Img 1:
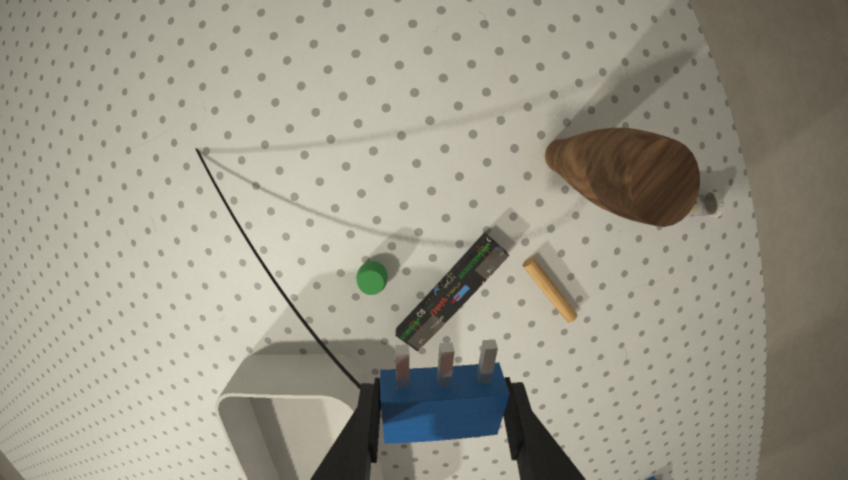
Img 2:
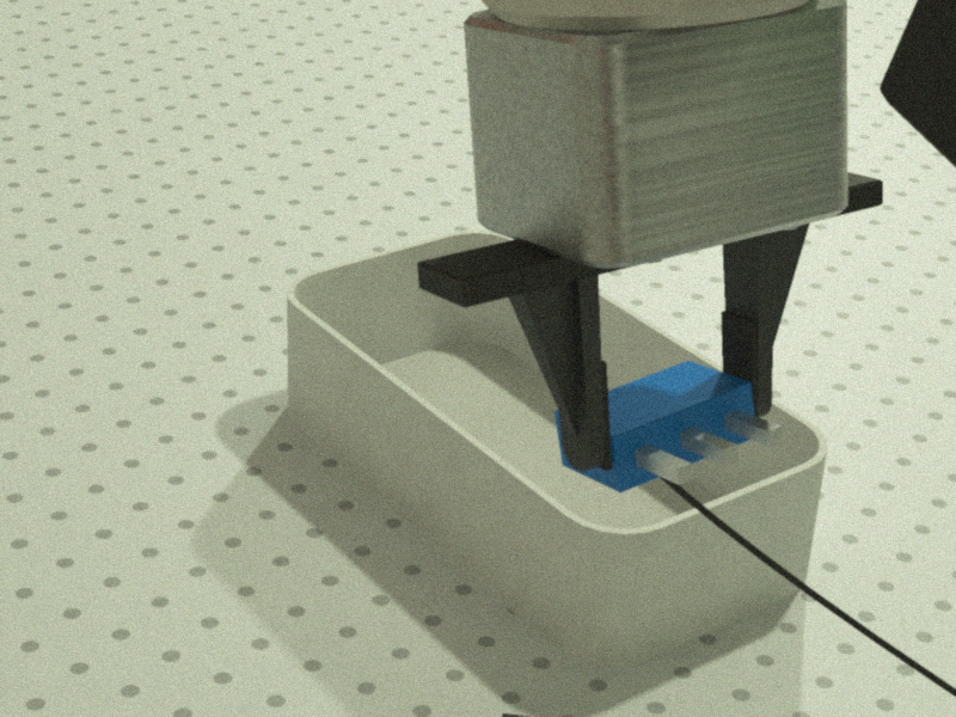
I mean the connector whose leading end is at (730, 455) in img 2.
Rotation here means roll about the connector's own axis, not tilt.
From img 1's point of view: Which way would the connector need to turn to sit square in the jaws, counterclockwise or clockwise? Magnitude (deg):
5° clockwise
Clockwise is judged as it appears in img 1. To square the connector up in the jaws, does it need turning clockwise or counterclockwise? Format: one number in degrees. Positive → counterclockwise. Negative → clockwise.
-5
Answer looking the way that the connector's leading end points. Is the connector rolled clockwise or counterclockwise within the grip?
Clockwise
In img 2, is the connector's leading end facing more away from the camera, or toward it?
Toward
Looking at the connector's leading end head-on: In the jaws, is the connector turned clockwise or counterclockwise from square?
Counterclockwise
